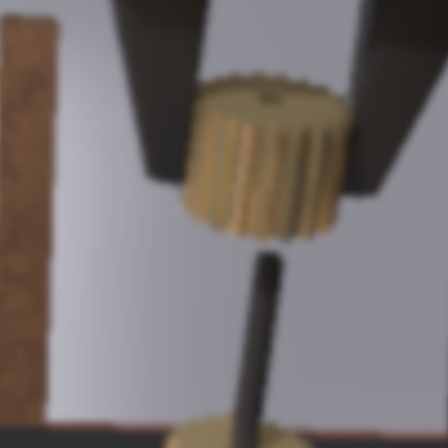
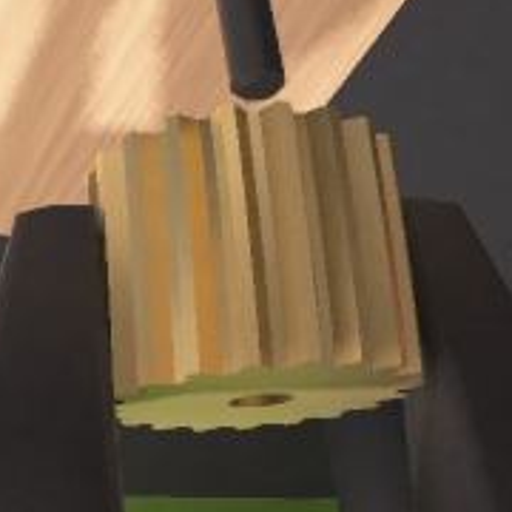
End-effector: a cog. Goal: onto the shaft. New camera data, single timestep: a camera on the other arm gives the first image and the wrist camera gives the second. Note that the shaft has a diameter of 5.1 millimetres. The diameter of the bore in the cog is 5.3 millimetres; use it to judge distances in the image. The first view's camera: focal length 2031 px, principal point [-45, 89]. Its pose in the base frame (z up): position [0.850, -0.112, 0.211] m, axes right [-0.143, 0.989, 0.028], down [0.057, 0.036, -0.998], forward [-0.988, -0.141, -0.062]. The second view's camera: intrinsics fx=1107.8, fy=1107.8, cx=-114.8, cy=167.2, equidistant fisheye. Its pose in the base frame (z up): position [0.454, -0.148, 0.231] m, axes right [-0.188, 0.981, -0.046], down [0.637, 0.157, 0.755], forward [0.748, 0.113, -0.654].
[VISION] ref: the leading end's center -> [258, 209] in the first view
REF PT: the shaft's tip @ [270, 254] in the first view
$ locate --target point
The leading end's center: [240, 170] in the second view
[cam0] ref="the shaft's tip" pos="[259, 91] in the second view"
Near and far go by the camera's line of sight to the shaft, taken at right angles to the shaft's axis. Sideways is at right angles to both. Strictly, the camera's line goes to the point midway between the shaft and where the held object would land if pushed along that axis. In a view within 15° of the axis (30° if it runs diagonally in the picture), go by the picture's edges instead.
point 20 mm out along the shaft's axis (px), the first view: [286, 141]
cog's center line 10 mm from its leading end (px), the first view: [265, 153]
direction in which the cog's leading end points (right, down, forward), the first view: [-0.07, 0.93, 0.36]
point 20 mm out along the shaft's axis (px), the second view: [292, 311]
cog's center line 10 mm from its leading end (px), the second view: [252, 286]
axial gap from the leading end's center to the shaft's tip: 7.8 mm
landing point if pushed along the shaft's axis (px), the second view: [227, 89]
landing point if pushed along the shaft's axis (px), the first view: [252, 252]
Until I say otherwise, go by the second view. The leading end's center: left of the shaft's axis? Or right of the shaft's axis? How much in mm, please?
2.7 mm left
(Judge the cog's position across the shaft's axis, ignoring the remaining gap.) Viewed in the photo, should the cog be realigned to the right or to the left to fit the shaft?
Right
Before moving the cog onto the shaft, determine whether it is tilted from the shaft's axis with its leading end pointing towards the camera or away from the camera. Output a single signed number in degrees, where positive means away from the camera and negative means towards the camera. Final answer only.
-2
